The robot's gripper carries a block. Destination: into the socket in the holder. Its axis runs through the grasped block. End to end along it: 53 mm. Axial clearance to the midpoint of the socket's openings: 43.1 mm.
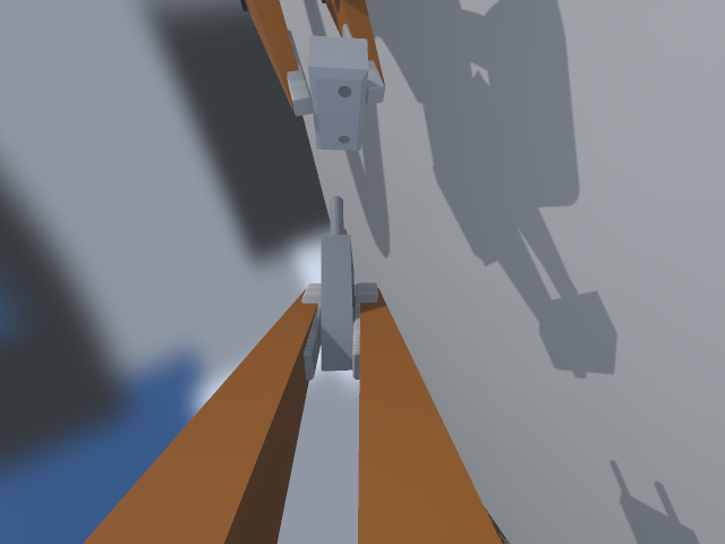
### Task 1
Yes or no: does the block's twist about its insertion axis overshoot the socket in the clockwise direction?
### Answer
No

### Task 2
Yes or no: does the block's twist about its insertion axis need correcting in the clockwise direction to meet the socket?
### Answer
Yes

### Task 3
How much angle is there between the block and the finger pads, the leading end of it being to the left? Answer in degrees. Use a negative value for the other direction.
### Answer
+2

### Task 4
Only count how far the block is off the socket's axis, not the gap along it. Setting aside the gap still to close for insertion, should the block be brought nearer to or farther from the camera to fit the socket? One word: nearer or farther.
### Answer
nearer

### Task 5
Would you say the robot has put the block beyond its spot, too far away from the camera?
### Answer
Yes
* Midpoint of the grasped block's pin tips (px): (339,215)
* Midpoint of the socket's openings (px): (344,118)
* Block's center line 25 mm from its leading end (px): (340,281)
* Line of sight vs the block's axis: 62 deg
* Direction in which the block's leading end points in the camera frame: [-0.04, -0.96, 0.29]
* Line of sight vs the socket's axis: 44 deg
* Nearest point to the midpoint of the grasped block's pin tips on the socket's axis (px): (345,212)
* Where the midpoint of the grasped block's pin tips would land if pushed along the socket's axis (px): (339,122)
